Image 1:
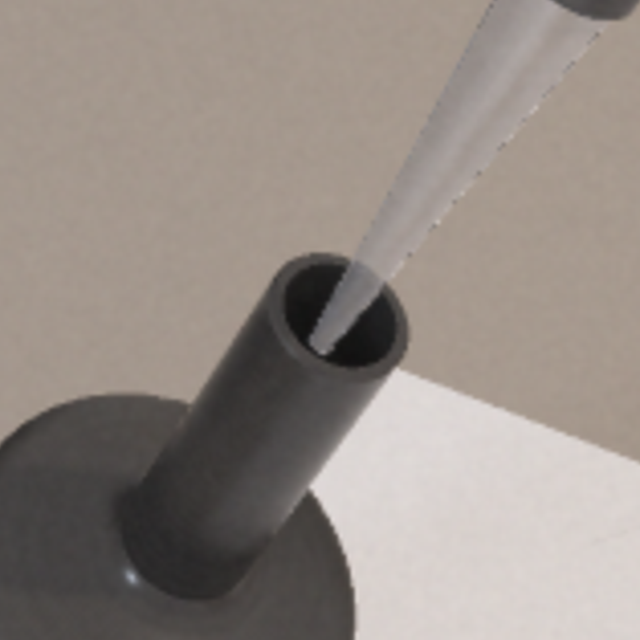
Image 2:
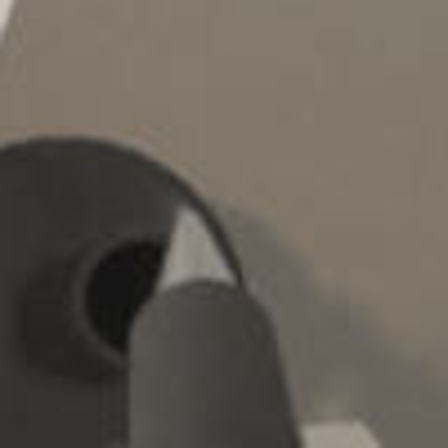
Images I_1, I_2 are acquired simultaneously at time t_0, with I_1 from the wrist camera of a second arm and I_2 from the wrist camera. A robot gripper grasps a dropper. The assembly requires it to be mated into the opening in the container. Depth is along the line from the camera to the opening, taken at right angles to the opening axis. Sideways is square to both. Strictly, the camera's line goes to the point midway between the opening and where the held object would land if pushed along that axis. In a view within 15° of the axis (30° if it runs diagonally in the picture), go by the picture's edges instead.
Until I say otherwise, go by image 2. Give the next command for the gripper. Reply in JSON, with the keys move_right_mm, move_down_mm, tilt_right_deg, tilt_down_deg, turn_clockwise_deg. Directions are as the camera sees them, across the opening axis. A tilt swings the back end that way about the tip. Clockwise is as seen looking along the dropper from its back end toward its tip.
{"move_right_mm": -4.1, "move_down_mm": 8.4, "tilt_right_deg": 9, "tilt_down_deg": -18, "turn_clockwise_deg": 0}

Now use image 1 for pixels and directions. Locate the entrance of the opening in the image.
(340, 315)

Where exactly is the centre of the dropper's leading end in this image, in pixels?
(318, 346)

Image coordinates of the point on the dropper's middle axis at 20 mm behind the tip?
(414, 205)

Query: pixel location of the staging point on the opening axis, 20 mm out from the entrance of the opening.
(410, 212)

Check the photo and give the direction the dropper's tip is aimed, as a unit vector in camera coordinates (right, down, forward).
[-0.44, 0.77, 0.46]

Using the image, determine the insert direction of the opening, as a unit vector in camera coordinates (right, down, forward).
[-0.29, 0.61, 0.74]

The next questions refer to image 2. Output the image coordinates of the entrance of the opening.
(142, 298)

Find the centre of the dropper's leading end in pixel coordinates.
(187, 220)

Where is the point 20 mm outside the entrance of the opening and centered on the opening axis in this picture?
(174, 289)

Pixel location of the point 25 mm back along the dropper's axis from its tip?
(194, 278)

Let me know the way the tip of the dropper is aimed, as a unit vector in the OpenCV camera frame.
[-0.08, -0.21, 0.97]

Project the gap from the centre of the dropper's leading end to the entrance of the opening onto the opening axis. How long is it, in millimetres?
5.2 mm

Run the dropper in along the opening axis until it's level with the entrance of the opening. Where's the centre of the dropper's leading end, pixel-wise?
(179, 224)

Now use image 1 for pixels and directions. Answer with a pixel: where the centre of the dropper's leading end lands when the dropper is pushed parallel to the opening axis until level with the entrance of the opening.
(300, 372)
